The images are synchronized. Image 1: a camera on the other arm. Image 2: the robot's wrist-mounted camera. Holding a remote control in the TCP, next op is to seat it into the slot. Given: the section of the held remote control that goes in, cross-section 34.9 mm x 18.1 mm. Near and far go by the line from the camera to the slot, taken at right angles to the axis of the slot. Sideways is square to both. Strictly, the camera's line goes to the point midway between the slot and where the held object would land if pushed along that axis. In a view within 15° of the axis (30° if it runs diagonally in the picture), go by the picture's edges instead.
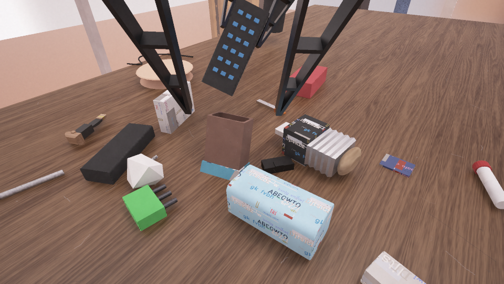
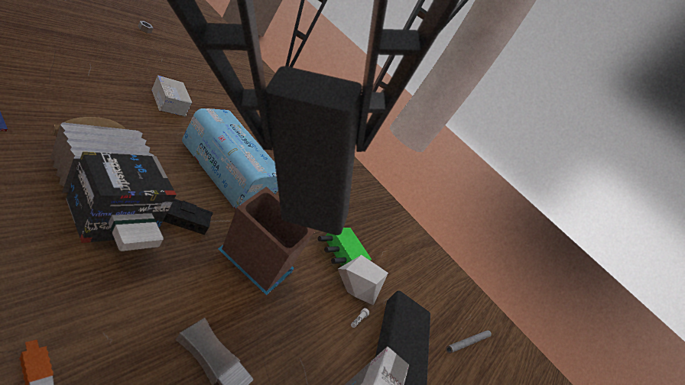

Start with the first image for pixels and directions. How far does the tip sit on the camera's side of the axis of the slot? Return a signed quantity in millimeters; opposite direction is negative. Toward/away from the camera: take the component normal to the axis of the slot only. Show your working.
The first image: tip at (217, 88), slot at (230, 116)
The second image: tip at (315, 215), slot at (277, 219)
Let g be the gap along the axis, d the offset away from the first image's camera, and s the offset to the right in the first image
s ≈ -16.9 mm
In the first image it looks 27.9 mm out along the axis: 0.97 g + 0.23 d + 0.01 s = 27.9
In the second image it looks 11.6 mm out along the axis: 0.59 g - 0.8 d - 0.1 s = 11.6
Solving: g = 27.1 mm, d = 7.6 mm
=> -7.6

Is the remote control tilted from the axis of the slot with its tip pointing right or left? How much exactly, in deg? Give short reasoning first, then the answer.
Tip at (217, 88)
50 mm back along its center line: (237, 44)
If it were straight, that would be at (221, 38)
The difference has a component of 16.4 px right
At about 0.99 px/mm, that's 16.4 / 0.99 = 16.6 mm
Its tail end leans asin(16.6 / 50) = 19° that way, so its tip points left
=> Left, 19 degrees

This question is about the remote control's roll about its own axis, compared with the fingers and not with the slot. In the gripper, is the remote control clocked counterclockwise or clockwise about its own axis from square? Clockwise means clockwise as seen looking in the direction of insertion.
Clockwise

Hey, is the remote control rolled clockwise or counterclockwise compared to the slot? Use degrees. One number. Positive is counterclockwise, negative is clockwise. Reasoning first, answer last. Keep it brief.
Across its tip, its midline runs from (202, 81) to (232, 96)
Matched to the slot, that would run from (204, 82) to (231, 95)
So it's rolled about 20° counterclockwise
=> +20

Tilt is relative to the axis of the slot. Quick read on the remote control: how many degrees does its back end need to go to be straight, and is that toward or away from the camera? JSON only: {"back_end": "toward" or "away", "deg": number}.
{"back_end": "toward", "deg": 5}

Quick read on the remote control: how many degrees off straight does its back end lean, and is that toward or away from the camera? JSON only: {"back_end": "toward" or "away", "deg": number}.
{"back_end": "away", "deg": 5}
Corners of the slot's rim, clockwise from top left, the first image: (210, 115), (220, 112), (251, 118), (243, 122)
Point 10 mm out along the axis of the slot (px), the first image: (231, 107)
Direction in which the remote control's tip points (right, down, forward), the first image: [-0.43, 0.88, 0.17]
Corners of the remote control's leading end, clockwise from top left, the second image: (291, 195), (349, 210), (340, 236), (280, 219)
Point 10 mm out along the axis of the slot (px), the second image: (281, 210)
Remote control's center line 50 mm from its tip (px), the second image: (314, 155)
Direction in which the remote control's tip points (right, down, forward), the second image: [-0.05, 0.60, 0.80]
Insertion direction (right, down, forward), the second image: [-0.39, 0.58, 0.72]
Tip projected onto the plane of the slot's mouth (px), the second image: (300, 238)
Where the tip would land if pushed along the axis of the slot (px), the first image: (215, 113)

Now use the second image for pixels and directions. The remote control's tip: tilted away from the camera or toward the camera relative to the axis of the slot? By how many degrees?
Away, 9 degrees

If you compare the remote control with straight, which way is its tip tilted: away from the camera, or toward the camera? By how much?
Away from the camera, 9 degrees
